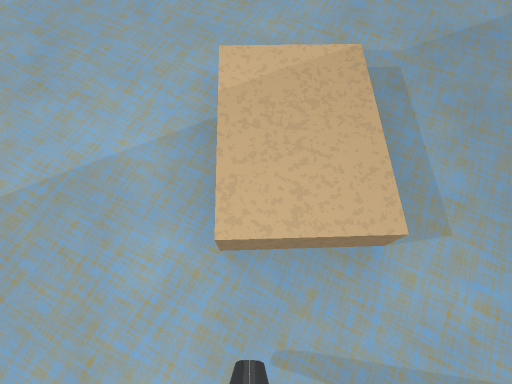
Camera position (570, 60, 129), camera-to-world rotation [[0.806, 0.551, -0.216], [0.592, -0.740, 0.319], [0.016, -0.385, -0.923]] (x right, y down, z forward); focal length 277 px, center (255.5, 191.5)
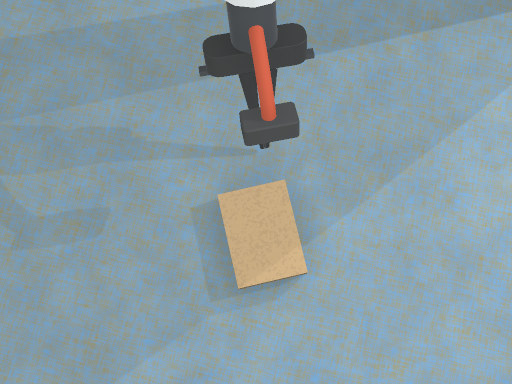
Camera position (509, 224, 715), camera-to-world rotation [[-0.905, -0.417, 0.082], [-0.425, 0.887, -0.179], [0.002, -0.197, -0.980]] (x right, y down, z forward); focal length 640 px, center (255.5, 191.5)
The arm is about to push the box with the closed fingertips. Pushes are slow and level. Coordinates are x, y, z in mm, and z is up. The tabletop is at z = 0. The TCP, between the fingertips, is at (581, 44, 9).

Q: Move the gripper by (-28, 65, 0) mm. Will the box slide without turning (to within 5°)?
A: Yes.

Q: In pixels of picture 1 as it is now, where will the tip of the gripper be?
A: (285, 194)
